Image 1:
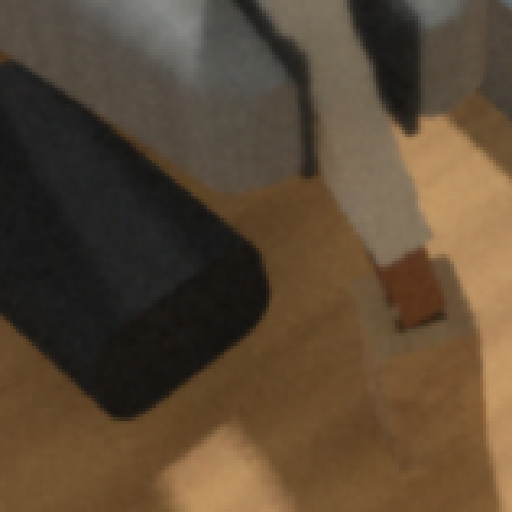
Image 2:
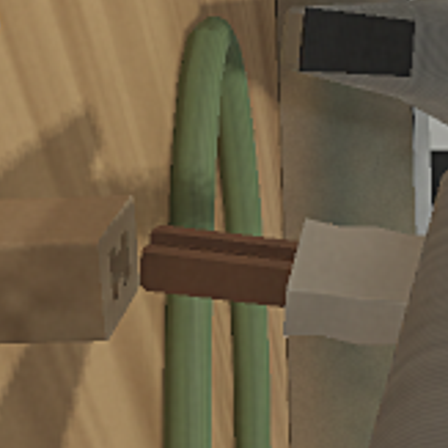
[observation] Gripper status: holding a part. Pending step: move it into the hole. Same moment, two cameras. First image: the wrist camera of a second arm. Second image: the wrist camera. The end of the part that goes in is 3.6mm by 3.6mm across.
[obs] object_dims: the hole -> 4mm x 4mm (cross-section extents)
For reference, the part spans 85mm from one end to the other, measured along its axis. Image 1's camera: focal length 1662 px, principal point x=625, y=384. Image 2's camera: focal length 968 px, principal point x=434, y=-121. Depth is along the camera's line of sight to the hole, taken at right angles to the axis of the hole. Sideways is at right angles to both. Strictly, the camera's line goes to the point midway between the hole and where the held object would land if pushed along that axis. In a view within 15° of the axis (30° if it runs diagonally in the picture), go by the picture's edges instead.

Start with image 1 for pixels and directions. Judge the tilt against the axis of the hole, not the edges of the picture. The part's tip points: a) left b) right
b
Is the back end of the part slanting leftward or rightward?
It slants leftward.
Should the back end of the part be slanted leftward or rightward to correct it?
It should be slanted rightward.
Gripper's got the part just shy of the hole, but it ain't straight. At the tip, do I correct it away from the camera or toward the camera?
Toward
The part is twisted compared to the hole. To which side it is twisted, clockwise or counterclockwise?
Counterclockwise
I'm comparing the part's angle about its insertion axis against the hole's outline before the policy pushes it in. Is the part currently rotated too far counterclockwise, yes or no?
Yes.
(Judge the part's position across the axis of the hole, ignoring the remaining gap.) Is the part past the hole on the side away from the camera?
No
